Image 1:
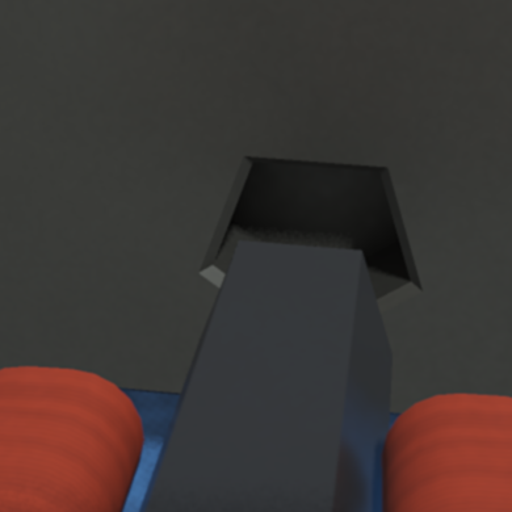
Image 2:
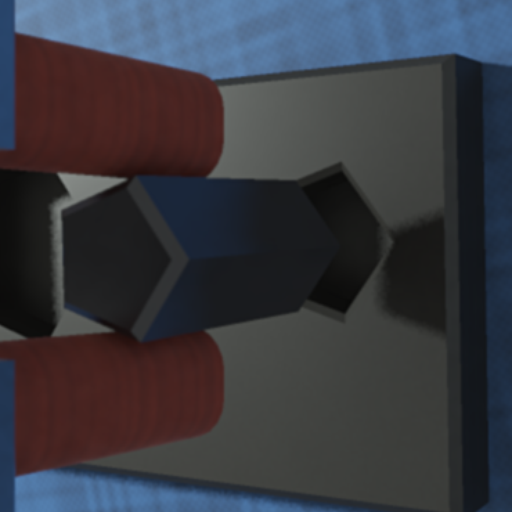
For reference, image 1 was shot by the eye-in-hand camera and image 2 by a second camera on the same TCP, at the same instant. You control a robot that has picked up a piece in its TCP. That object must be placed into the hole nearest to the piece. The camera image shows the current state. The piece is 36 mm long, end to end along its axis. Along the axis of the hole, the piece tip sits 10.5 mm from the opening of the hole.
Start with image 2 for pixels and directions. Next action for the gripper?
It's lined up and straight, so slide it straight in.
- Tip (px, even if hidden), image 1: (298, 312)
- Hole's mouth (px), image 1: (311, 249)
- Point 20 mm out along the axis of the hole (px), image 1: (283, 383)
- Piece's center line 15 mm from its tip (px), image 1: (273, 432)
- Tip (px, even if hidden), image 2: (281, 245)
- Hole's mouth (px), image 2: (319, 242)
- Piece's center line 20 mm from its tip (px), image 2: (197, 252)
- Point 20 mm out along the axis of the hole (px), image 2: (244, 248)
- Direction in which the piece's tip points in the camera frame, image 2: [0.55, -0.04, 0.83]
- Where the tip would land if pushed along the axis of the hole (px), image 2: (318, 242)
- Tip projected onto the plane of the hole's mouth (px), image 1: (311, 249)
